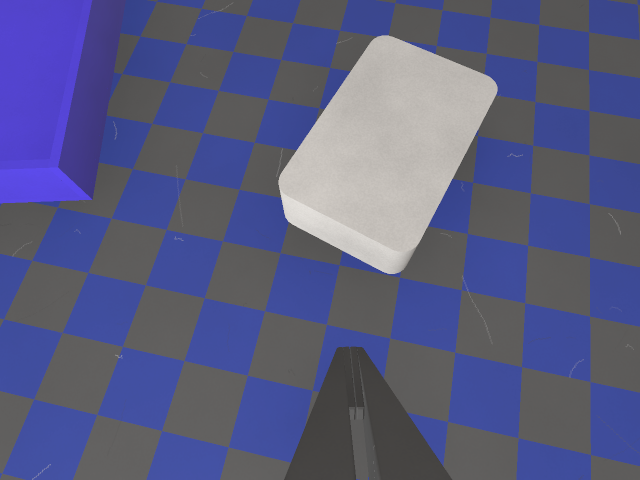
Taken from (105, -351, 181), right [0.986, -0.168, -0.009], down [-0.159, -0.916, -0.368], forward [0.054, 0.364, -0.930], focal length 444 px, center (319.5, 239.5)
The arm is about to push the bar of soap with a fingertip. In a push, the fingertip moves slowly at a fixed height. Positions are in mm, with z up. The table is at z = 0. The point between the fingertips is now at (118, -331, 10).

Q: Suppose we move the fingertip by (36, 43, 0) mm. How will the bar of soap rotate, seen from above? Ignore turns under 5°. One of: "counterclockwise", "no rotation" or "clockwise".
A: counterclockwise
